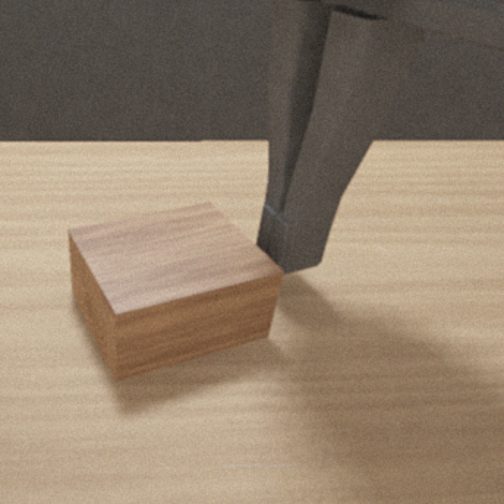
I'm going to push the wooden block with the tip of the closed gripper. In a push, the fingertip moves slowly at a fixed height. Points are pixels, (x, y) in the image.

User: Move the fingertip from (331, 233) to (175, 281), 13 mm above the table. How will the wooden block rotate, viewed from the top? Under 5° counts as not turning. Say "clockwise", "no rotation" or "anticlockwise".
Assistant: no rotation
